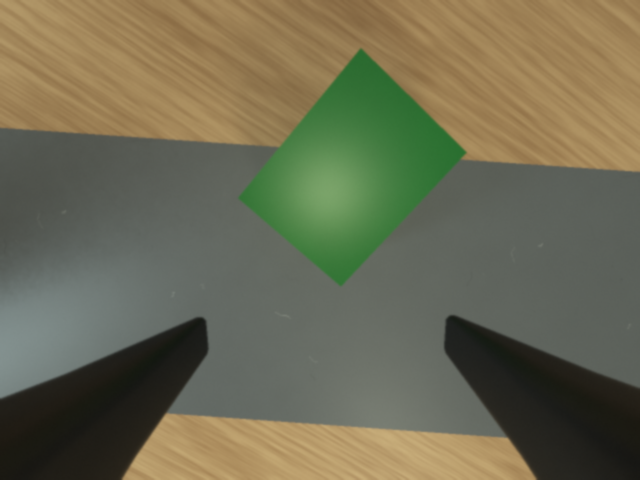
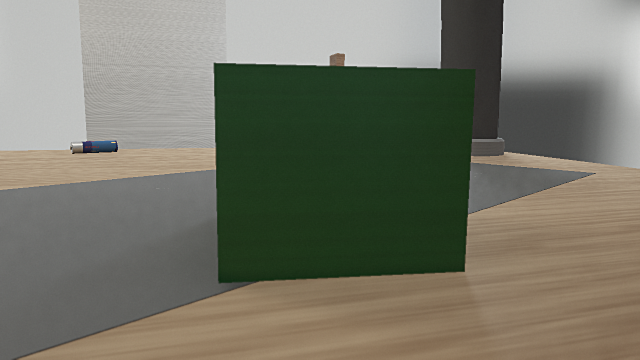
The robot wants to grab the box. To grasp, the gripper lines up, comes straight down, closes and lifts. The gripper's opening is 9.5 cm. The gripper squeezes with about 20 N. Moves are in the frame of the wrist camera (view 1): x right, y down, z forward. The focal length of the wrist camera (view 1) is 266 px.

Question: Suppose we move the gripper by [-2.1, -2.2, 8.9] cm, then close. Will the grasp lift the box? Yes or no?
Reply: No

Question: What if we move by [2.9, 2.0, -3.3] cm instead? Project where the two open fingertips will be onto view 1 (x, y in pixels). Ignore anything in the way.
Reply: [262, 449] and [607, 449]

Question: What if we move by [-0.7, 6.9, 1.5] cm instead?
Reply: [205, 473] and [413, 473]

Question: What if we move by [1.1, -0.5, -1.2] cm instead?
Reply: [222, 334] and [491, 333]

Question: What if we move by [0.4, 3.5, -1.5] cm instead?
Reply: [199, 453] and [477, 453]

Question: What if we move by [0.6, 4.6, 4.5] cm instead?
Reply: [252, 386] and [418, 386]

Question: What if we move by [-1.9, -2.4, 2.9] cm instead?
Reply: [194, 268] and [380, 266]

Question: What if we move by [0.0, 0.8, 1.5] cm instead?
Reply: [221, 340] and [429, 339]
